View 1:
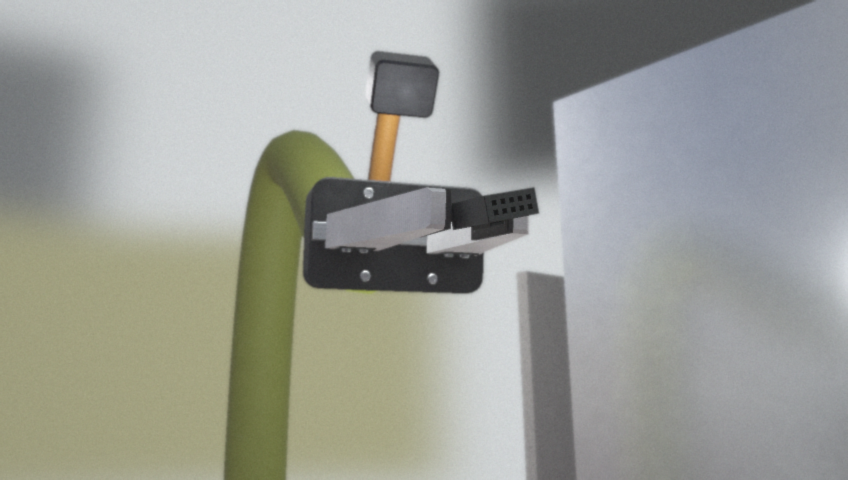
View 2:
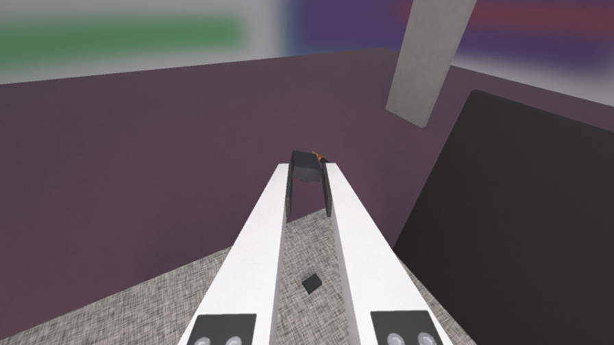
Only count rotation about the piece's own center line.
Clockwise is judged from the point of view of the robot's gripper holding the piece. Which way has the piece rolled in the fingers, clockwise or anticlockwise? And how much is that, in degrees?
13° clockwise

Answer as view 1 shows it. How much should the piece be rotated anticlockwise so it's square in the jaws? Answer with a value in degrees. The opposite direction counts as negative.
-13

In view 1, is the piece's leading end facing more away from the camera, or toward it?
toward
